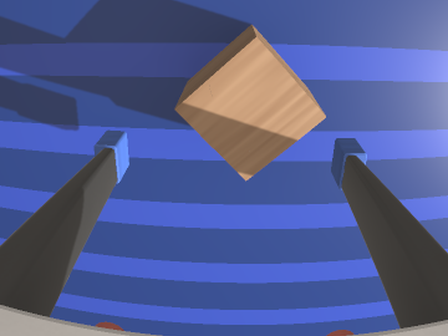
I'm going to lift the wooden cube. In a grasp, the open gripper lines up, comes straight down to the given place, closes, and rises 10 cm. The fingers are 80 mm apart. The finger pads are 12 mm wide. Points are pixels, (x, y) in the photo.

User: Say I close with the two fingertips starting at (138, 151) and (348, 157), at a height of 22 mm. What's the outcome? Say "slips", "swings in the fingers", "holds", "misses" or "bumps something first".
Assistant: slips
